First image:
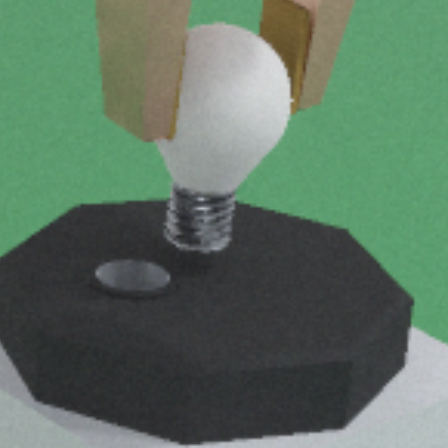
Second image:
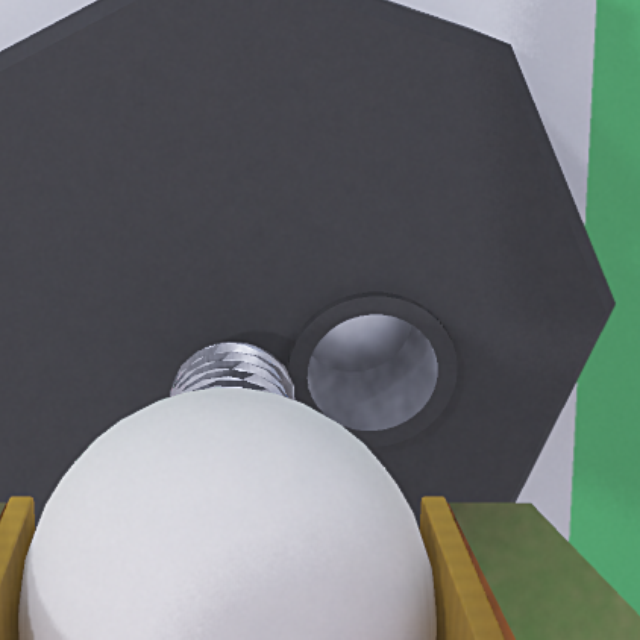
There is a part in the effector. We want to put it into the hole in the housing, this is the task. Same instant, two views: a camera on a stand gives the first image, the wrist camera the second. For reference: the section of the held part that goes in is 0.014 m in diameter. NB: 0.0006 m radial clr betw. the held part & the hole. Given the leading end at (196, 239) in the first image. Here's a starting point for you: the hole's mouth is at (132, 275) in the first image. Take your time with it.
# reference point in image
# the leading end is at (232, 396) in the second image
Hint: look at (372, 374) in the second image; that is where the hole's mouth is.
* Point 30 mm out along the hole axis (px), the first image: (142, 139)
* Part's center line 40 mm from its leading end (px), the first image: (222, 60)
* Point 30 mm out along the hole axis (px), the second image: (433, 559)
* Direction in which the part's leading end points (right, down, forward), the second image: [0.02, -0.22, 0.97]
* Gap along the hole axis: 4.6 mm
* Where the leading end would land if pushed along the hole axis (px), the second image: (231, 375)
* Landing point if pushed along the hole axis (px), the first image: (194, 259)

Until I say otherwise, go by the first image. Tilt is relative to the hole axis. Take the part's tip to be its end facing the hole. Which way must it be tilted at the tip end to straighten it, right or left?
right

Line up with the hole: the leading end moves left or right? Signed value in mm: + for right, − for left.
-12.6

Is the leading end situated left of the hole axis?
No

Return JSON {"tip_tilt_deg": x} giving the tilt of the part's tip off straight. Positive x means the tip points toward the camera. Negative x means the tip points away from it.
{"tip_tilt_deg": -2.5}

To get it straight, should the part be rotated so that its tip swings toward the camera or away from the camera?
Toward the camera

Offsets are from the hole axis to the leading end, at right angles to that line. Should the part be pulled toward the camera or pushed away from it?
pulled

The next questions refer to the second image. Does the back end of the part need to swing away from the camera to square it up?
Yes

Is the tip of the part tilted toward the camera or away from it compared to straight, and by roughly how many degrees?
Away from the camera, 4.1°

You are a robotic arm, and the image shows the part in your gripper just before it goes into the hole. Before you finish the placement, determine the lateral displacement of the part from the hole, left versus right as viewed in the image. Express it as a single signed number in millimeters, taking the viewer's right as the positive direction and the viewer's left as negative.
-16.1 mm

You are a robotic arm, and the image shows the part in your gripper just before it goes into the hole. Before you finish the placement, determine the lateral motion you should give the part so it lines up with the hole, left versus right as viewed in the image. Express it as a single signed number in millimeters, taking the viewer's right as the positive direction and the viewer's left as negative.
+16.1 mm
